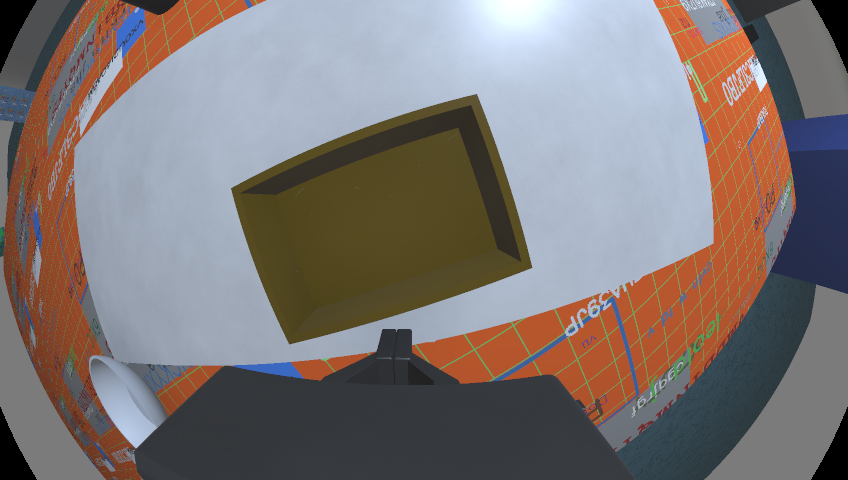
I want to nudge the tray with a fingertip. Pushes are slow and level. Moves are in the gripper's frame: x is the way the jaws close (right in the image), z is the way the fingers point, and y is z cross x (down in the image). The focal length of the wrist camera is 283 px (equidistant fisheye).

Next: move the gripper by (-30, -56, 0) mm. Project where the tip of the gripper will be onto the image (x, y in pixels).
(335, 241)

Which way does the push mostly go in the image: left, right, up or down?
up

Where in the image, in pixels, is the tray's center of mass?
(379, 221)

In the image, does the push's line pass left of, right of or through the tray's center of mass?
Left of it

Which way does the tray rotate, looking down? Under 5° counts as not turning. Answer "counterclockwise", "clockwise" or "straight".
clockwise

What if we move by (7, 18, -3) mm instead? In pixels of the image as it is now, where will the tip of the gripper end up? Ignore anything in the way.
(411, 376)

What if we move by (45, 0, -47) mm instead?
(503, 395)
